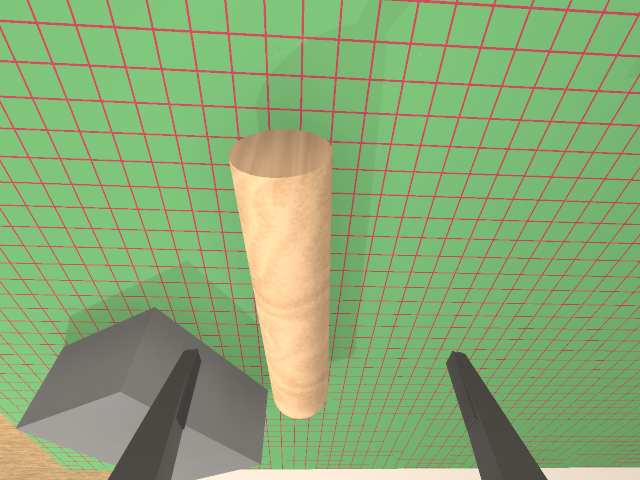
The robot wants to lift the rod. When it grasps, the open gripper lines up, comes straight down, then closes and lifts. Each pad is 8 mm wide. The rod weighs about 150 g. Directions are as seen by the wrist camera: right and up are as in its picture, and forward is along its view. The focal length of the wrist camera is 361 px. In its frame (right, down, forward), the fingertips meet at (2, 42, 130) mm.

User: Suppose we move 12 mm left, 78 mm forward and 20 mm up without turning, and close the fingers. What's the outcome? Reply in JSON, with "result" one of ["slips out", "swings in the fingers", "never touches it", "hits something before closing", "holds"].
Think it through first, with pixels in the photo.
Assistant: Open fingertips: (223, 276) and (379, 279)
Their height above the table: 8 mm
Way in: clear.
The fingers overlap it by 33 mm from their tips.
Width at the pads: 40 mm
Once gripped, the pads press on it head-on.
Weight: about 150 g
Center of mass: (293, 307), 12 mm horizontally from the middle of where it's gripped
The pads can hold that.
Answer: {"result": "holds"}
